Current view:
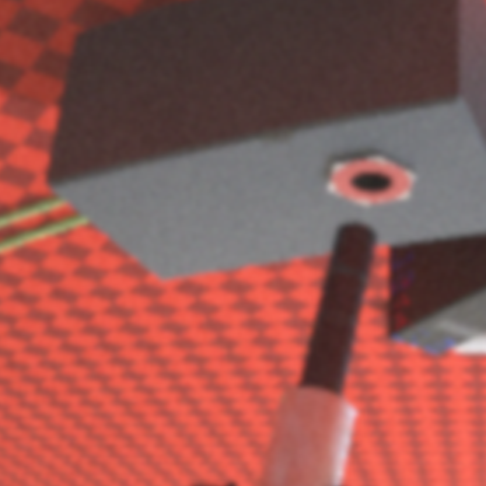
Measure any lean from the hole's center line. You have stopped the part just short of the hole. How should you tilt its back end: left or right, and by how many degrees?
Right, 9°
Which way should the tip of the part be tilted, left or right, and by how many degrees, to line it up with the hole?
Left, 9 degrees
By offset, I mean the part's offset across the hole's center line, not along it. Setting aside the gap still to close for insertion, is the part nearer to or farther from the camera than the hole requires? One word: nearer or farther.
nearer
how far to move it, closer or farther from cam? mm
farther, 3 mm
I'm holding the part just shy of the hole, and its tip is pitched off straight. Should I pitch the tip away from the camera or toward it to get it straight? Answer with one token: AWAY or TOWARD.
TOWARD
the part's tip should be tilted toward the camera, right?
yes
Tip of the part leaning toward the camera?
No
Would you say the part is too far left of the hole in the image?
Yes
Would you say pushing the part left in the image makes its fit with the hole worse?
Yes
